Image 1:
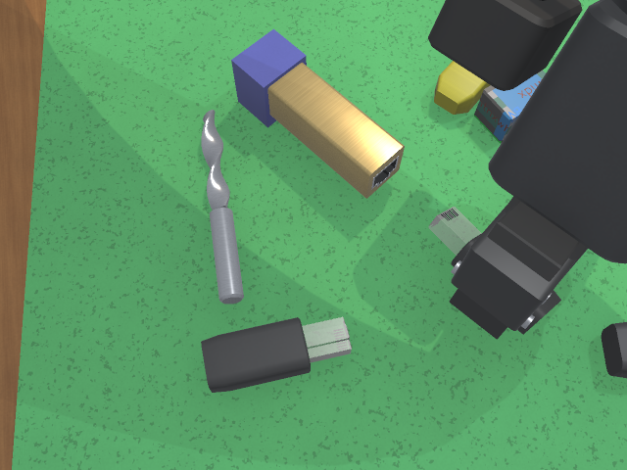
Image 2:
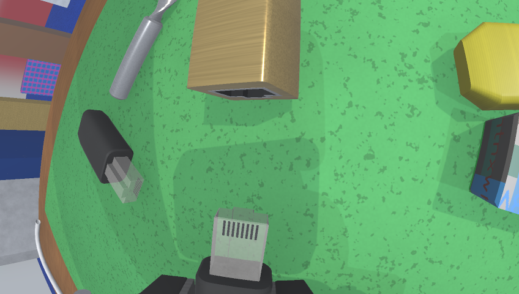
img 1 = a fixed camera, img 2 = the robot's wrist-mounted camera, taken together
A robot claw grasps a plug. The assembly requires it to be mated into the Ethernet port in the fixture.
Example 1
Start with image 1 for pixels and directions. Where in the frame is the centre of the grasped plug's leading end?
(441, 216)
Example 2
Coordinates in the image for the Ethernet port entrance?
(385, 172)
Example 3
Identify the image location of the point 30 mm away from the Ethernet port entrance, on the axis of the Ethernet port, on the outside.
(445, 224)
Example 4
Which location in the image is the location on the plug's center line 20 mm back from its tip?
(480, 255)
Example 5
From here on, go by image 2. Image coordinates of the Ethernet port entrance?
(245, 92)
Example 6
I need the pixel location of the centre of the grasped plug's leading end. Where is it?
(242, 215)
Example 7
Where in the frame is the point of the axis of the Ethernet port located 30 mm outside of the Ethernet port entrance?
(237, 227)
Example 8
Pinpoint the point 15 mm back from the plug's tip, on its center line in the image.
(235, 271)
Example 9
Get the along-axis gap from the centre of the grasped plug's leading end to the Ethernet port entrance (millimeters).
26.8
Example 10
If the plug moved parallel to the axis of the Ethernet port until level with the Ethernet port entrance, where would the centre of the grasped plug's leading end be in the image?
(249, 92)
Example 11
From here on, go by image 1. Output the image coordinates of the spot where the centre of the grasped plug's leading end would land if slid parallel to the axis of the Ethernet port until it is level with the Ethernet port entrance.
(387, 171)
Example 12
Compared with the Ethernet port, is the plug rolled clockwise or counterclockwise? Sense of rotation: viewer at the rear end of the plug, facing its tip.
clockwise
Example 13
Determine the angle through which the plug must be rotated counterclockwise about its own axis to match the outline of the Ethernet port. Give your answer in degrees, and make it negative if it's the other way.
27.5
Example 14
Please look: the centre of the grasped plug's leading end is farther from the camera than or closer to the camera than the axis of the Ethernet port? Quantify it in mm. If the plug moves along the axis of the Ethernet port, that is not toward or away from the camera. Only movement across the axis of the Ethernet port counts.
0.5 mm farther
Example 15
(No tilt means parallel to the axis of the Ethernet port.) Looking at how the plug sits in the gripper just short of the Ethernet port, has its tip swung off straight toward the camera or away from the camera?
Its tip has swung 2.1° away from the camera.
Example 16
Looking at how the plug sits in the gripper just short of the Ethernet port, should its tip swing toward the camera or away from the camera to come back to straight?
Its tip should swing 2.1° toward the camera.
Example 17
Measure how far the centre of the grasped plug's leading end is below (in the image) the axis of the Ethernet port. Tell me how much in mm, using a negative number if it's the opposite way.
-1.0
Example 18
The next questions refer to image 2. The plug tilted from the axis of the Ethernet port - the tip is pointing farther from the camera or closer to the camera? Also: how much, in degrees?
2.8° closer
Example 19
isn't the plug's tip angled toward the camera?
yes
